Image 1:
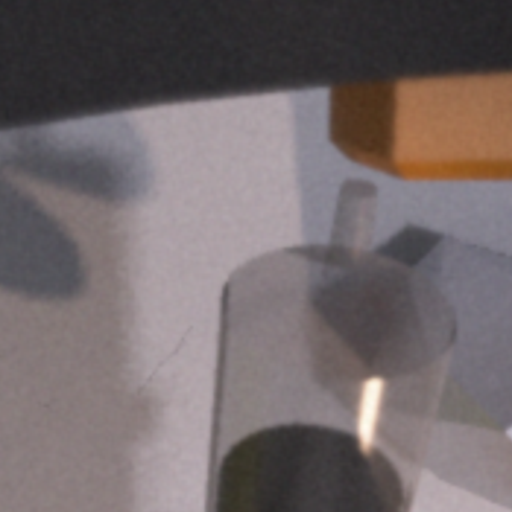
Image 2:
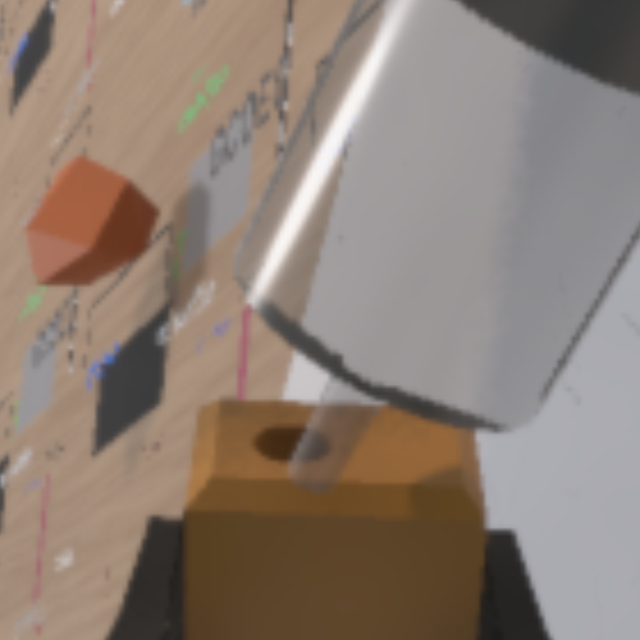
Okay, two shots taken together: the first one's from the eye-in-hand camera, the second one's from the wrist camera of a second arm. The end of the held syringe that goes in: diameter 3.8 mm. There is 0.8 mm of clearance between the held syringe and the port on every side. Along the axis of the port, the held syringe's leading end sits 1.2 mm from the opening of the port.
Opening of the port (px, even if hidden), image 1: (445, 173)
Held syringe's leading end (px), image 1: (359, 187)
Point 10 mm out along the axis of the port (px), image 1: (437, 295)
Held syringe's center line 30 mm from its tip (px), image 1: (314, 462)
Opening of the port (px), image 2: (292, 443)
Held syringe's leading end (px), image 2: (309, 478)
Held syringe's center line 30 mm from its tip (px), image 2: (530, 62)
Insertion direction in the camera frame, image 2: [-0.04, 0.87, 0.49]
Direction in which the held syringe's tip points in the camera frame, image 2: [-0.42, 0.78, 0.46]
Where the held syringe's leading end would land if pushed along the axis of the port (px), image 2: (308, 495)
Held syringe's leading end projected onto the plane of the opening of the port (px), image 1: (359, 172)
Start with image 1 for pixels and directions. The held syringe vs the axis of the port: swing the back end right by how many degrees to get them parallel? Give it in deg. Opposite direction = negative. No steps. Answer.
+7
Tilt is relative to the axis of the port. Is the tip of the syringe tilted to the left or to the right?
The tip is tilted to the right.
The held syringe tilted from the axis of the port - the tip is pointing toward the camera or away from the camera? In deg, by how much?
Toward, 21 deg
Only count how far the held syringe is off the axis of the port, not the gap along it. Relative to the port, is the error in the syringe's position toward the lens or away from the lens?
Toward the lens
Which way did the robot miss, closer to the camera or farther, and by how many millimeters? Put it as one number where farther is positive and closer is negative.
-1 mm
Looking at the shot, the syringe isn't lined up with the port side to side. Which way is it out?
Left
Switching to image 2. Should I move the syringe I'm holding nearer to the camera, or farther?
I should move it farther.
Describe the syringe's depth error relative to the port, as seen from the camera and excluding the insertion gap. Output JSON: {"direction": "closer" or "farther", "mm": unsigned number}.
{"direction": "closer", "mm": 7}
